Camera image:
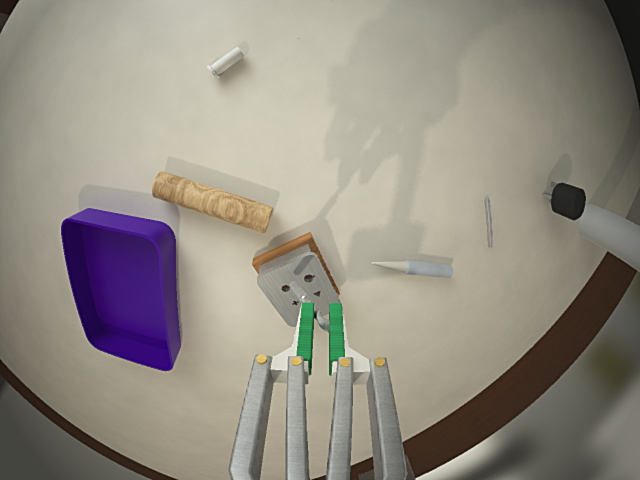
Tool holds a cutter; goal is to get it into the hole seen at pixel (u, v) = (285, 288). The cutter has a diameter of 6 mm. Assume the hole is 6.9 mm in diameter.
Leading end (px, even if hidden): (293, 284)
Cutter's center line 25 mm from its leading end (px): (302, 295)
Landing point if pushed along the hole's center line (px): (292, 277)
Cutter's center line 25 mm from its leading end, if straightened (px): (296, 307)
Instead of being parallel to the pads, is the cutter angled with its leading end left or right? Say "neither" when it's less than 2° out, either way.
Left
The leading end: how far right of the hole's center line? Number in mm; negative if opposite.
6.1
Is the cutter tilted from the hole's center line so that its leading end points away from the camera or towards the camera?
Away
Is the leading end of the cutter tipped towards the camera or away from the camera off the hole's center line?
Away
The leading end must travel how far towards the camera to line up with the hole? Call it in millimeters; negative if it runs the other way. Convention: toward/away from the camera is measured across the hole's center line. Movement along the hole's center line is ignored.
-9.9
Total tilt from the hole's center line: 22°
